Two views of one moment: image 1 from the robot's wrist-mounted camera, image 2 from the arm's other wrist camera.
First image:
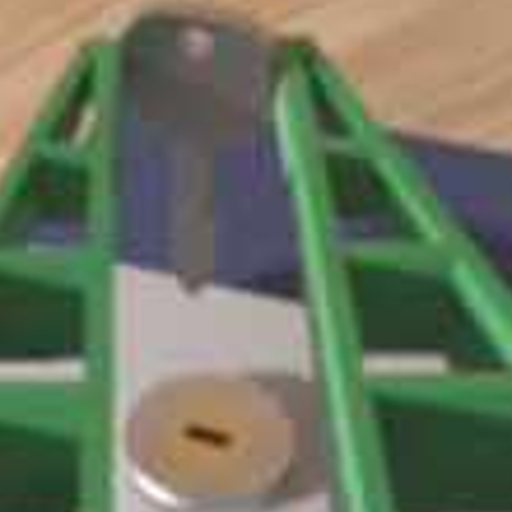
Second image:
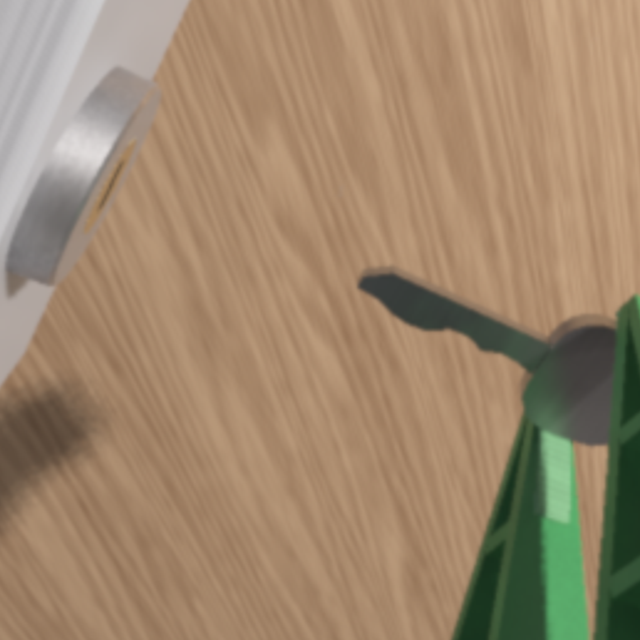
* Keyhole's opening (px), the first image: (207, 436)
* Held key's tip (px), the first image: (195, 290)
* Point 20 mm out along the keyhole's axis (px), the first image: (209, 341)
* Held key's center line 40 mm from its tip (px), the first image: (199, 53)
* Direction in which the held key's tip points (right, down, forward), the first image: [0.01, 0.81, 0.59]
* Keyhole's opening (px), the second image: (110, 186)
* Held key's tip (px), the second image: (360, 278)
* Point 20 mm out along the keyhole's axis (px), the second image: (282, 261)
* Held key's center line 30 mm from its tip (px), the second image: (556, 364)
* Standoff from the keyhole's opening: 29 mm
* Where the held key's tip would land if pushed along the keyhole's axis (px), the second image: (117, 170)
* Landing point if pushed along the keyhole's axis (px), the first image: (193, 432)
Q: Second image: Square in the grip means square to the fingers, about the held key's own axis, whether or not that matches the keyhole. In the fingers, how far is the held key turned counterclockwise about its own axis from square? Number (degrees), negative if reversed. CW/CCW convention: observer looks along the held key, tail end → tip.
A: -18.6
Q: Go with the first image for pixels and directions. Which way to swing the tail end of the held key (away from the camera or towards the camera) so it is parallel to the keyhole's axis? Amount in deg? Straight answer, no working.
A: 0.0 degrees
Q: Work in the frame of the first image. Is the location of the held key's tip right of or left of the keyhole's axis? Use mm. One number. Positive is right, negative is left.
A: -2
